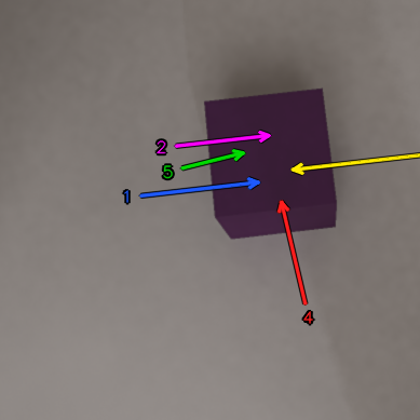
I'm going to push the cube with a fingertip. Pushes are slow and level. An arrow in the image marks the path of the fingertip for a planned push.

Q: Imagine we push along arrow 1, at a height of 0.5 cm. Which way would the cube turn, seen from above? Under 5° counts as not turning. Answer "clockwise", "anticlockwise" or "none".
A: none

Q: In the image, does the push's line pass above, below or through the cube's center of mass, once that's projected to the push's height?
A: Through it

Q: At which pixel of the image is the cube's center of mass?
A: (274, 168)

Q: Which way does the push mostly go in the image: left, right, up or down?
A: right

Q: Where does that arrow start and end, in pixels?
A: From (141, 195) to (257, 182)
